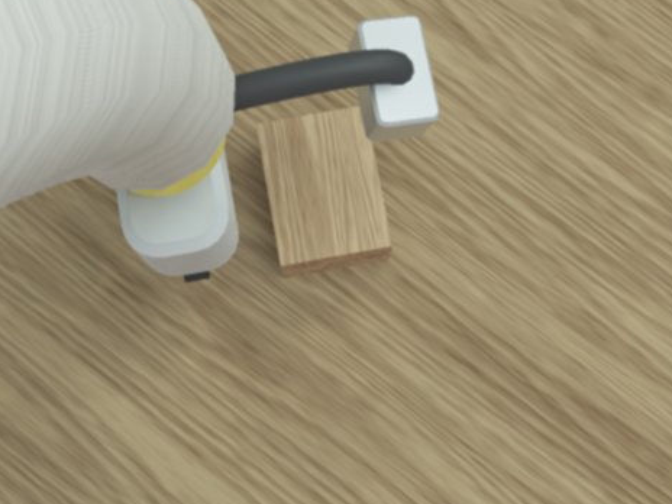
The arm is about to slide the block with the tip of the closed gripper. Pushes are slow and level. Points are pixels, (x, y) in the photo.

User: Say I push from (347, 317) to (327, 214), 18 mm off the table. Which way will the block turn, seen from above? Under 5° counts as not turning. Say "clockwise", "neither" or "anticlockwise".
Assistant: neither

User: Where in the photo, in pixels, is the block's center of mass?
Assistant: (324, 193)

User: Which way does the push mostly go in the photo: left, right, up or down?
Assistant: up
